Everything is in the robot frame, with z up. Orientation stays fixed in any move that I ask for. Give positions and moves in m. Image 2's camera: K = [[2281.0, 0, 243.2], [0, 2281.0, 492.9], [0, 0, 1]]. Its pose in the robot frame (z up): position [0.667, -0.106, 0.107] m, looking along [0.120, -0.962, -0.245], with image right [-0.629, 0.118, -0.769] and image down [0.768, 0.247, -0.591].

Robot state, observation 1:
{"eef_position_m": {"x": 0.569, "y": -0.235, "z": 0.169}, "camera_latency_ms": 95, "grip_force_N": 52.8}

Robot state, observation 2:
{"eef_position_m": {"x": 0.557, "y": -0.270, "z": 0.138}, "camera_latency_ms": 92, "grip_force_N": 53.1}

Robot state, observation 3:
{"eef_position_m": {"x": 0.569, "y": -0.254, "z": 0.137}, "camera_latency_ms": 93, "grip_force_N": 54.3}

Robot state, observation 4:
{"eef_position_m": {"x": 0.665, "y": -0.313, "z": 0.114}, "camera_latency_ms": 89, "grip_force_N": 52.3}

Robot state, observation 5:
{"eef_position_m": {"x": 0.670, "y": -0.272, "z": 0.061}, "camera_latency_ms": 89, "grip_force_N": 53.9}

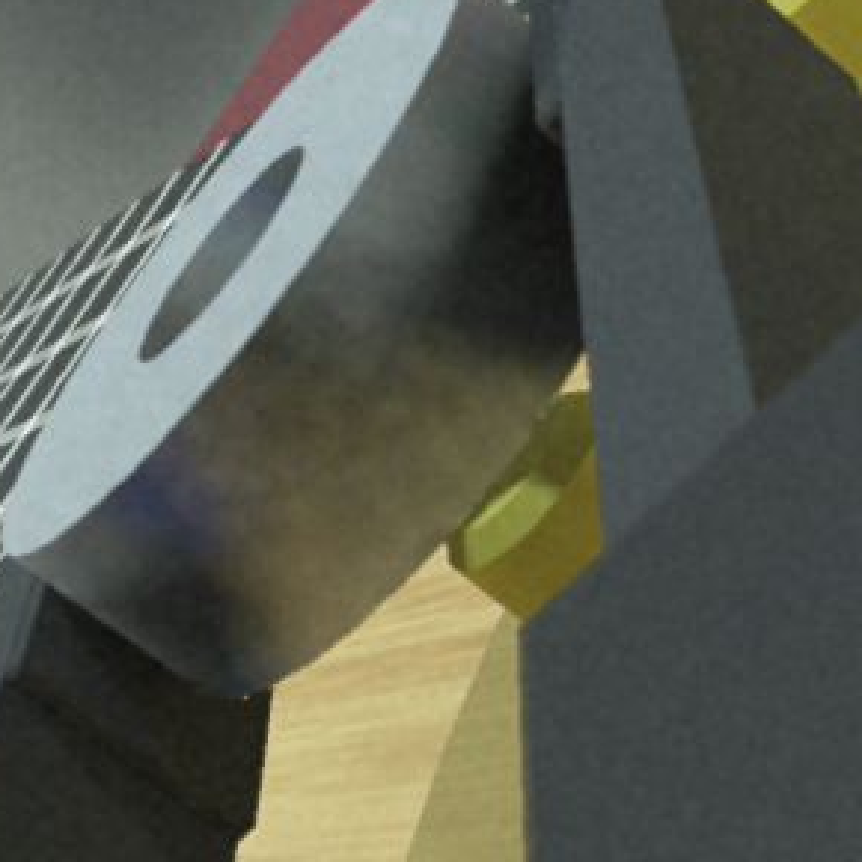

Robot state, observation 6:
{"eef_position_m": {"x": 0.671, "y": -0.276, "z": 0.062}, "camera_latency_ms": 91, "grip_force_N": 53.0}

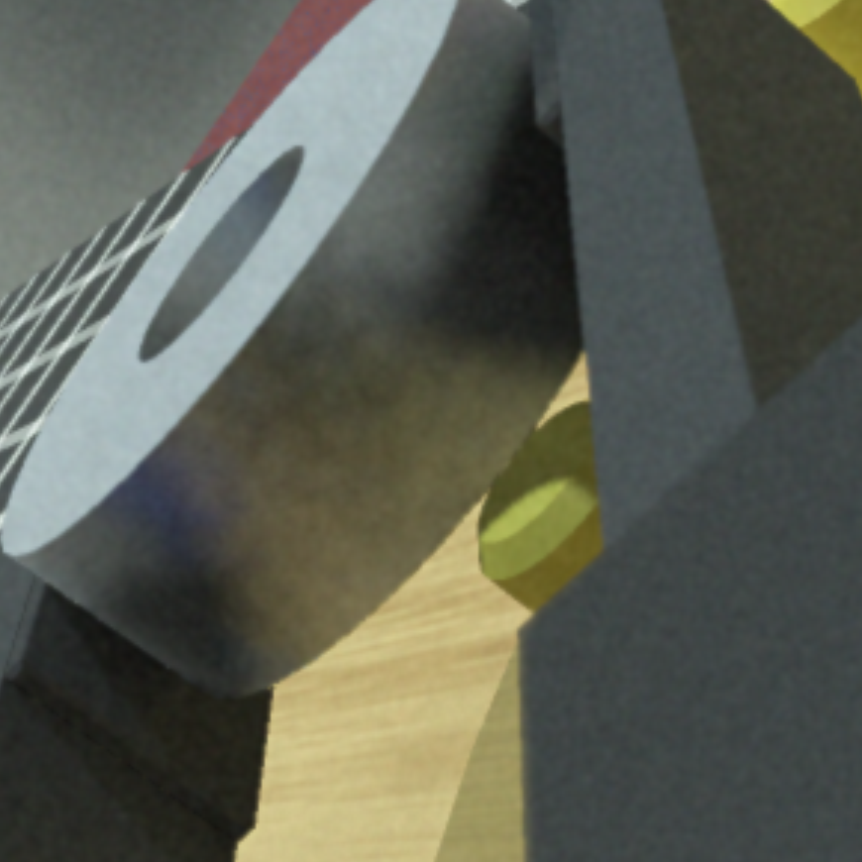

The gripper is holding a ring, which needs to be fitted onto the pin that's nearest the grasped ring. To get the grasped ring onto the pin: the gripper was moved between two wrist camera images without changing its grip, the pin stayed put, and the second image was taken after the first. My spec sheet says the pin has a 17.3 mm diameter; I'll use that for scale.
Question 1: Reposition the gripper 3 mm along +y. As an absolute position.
{"x": 0.671, "y": -0.273, "z": 0.062}
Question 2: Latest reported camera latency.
91 ms
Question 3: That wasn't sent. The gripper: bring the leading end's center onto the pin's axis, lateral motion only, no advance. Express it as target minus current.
{"x": -0.002, "y": -0.001, "z": 0.000}
